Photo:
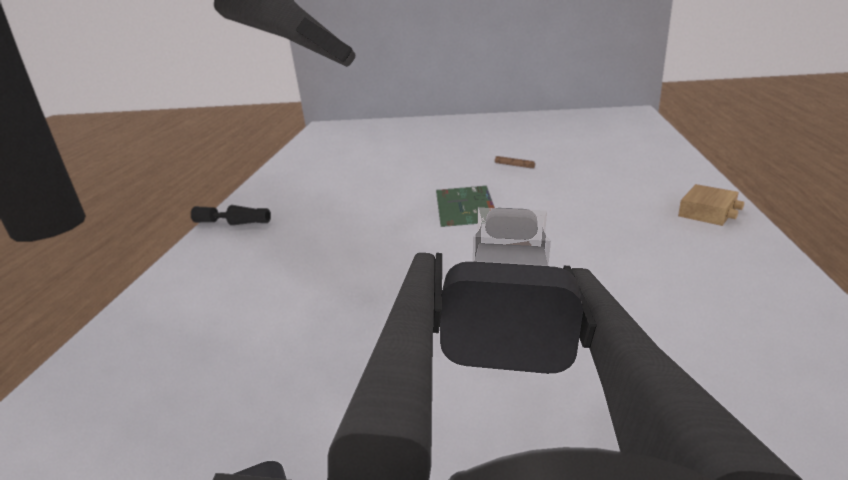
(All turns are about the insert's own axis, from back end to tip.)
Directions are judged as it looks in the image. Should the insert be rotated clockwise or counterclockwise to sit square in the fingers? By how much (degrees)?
Clockwise, 6°

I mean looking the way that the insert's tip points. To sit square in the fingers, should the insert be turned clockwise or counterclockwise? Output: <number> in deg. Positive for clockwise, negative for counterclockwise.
+6

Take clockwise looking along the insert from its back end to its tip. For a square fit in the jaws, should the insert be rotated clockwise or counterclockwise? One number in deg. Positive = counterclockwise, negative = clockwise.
-6

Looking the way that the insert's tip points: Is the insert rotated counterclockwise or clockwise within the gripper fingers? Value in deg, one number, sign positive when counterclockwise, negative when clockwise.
+6
